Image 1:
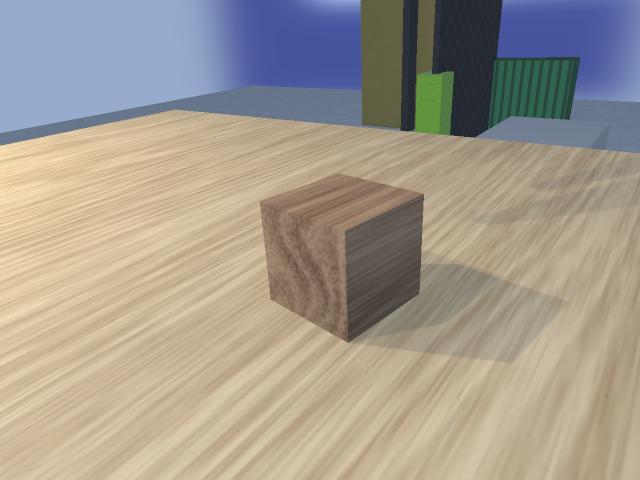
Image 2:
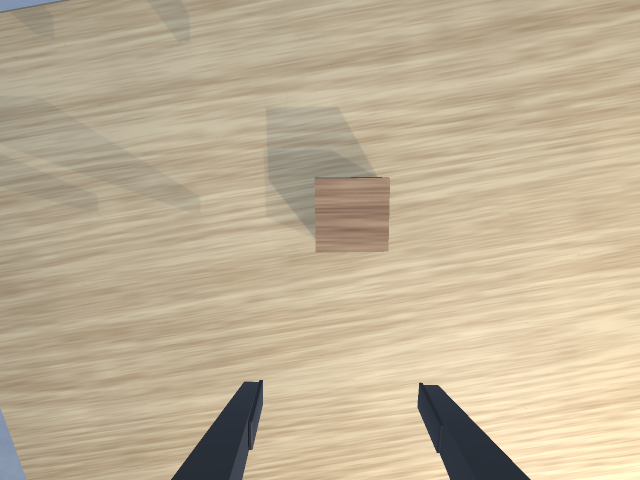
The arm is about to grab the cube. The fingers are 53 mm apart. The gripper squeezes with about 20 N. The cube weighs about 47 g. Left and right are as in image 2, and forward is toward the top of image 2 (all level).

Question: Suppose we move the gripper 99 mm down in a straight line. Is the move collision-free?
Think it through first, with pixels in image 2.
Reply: Path of the gripper's tip: (340, 393) to (330, 296)
Height above the table: 138 mm to 39 mm
Nothing is in the way.
Answer: Yes
